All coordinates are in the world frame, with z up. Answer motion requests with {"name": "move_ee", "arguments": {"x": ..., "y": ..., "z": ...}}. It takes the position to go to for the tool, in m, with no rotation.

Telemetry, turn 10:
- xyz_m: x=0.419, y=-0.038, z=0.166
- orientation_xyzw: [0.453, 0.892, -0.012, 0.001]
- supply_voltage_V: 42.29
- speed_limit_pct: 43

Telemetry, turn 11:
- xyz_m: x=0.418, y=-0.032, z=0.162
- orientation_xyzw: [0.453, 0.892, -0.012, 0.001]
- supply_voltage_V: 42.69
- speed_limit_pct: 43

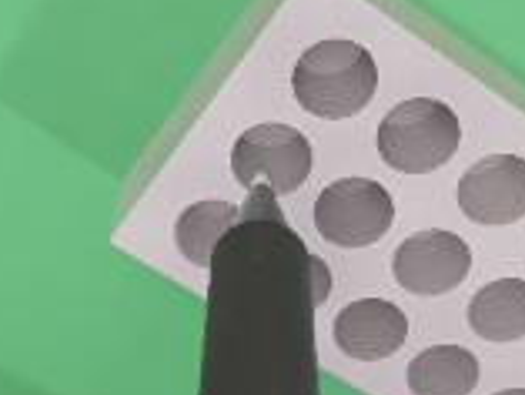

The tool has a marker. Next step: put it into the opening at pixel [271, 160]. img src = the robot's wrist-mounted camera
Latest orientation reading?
[0.453, 0.892, -0.012, 0.001]

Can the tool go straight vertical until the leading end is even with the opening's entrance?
{"name": "move_ee", "arguments": {"x": 0.418, "y": -0.032, "z": 0.141}}

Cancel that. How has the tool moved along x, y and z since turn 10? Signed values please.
x=-0.001, y=0.006, z=-0.004

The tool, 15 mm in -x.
{"name": "move_ee", "arguments": {"x": 0.403, "y": -0.032, "z": 0.162}}
